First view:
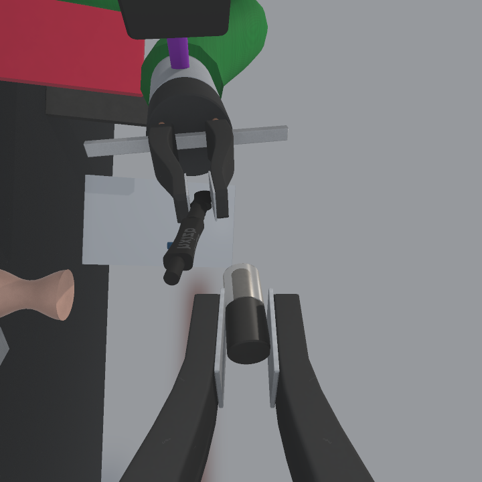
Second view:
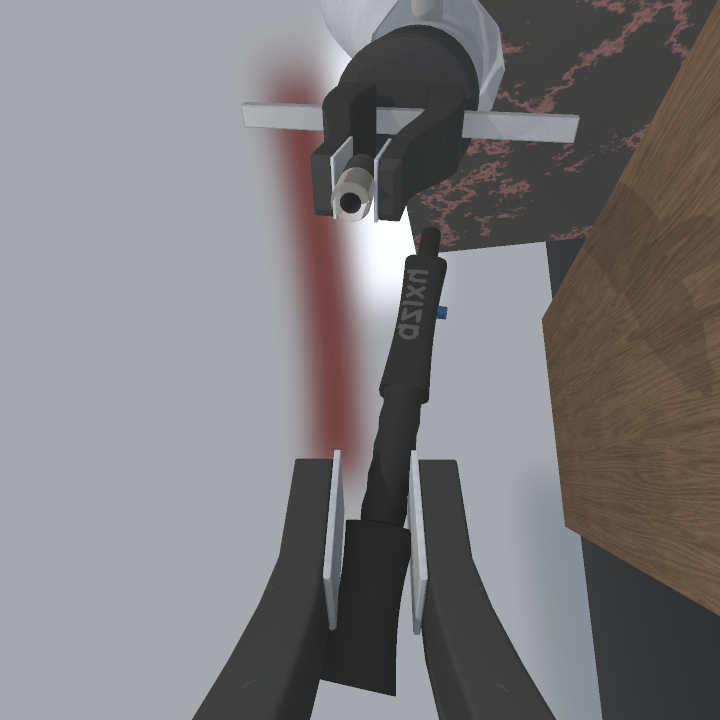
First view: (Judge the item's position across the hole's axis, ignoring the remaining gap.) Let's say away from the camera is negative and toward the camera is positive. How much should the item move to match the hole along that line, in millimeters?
+6.7 mm

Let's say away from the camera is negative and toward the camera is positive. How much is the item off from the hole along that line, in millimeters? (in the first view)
-6.7 mm

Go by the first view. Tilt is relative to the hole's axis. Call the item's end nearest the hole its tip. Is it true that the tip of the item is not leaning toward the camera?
No

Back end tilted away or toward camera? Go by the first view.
away

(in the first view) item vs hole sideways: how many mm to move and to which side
19.9 mm, right

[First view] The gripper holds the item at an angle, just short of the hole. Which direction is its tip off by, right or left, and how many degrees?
Left, 5.9 degrees
